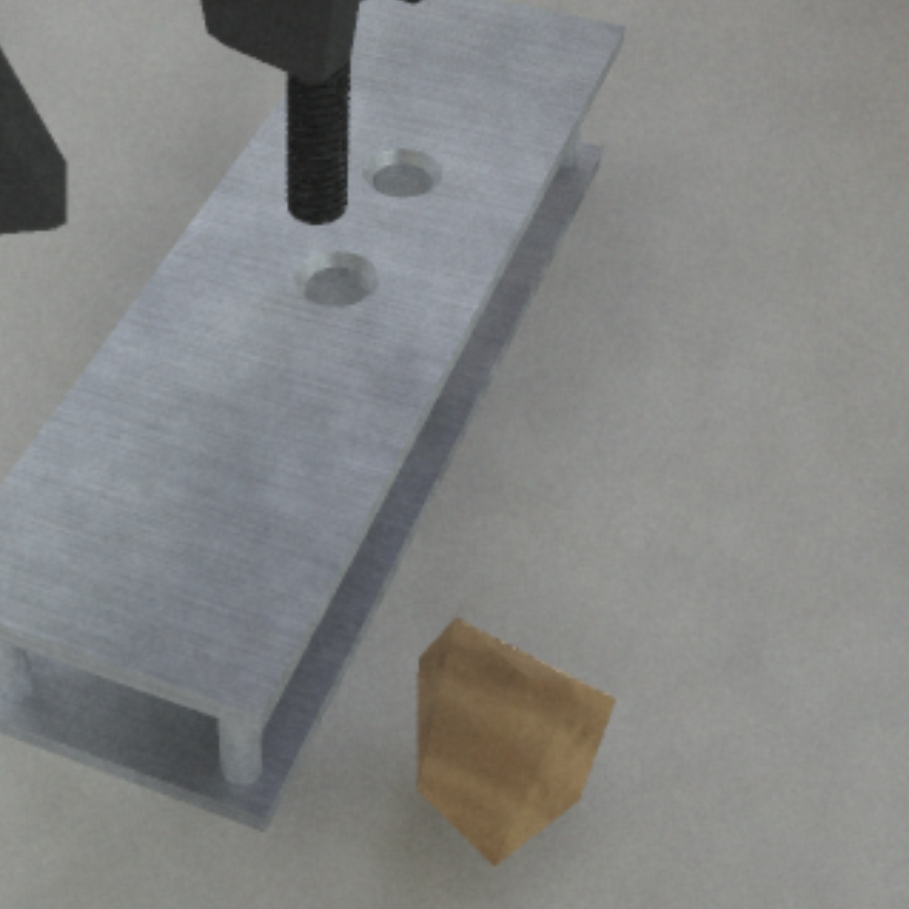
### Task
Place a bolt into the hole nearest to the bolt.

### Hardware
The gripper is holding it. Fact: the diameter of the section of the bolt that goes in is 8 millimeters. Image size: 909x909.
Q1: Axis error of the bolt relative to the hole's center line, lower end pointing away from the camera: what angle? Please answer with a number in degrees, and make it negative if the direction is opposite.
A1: -1
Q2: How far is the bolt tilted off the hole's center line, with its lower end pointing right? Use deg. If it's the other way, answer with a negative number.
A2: 0
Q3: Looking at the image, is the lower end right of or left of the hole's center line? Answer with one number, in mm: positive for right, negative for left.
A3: -2.8
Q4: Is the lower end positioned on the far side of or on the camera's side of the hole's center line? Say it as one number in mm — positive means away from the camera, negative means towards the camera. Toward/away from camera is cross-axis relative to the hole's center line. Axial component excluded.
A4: 1.9
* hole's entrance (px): [337, 278]
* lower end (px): [316, 207]
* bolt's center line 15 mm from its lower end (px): [317, 104]
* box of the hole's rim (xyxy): [305, 258, 368, 299]
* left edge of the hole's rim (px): [305, 278]
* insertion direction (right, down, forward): [0.03, 0.58, 0.81]
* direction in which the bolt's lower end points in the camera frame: [0.03, 0.60, 0.80]
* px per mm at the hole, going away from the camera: 4.9
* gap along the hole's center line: 10.1 mm
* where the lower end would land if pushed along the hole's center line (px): [316, 269]
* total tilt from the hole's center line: 1 deg
